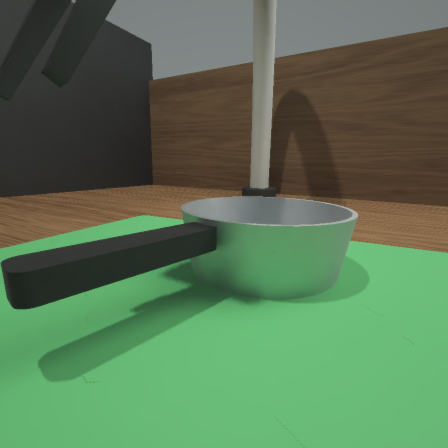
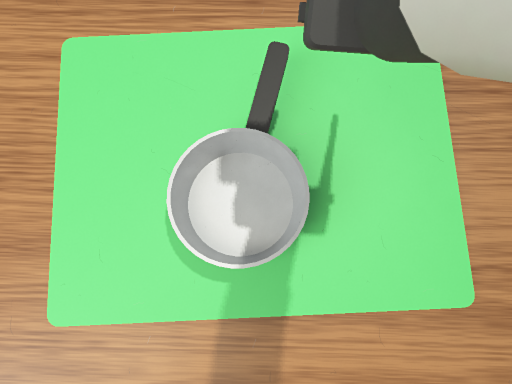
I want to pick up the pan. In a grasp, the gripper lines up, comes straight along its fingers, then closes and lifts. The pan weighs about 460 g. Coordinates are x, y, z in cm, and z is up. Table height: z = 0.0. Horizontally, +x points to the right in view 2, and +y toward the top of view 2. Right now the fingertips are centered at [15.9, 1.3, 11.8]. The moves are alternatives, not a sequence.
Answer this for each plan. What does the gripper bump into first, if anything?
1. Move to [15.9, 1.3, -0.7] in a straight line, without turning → The table
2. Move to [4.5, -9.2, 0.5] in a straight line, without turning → The pan
